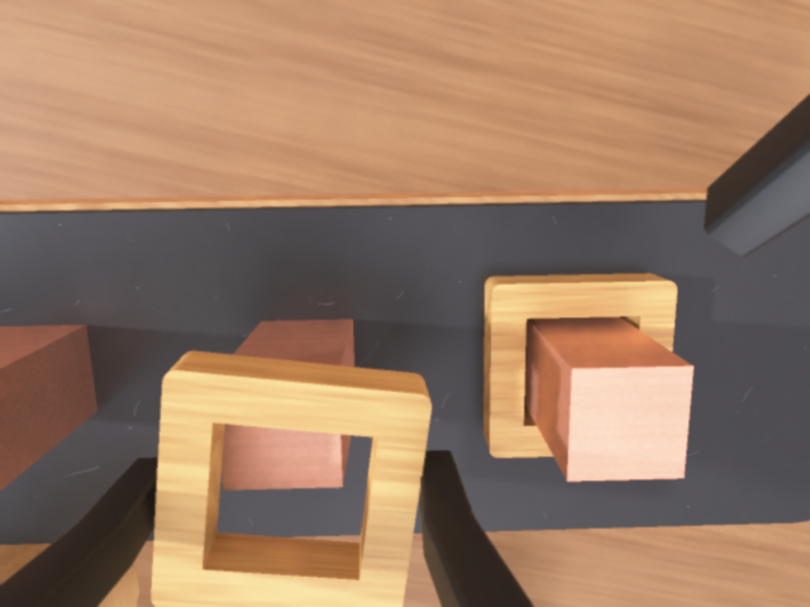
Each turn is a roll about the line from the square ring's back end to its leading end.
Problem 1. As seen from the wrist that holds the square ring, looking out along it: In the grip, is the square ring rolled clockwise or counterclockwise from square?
Clockwise

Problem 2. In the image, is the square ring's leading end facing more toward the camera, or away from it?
Away

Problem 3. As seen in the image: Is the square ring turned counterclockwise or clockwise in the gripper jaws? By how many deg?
8 deg clockwise

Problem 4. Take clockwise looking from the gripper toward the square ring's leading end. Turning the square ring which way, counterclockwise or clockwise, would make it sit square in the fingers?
Counterclockwise

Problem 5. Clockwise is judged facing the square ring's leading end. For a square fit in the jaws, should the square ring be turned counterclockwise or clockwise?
Clockwise
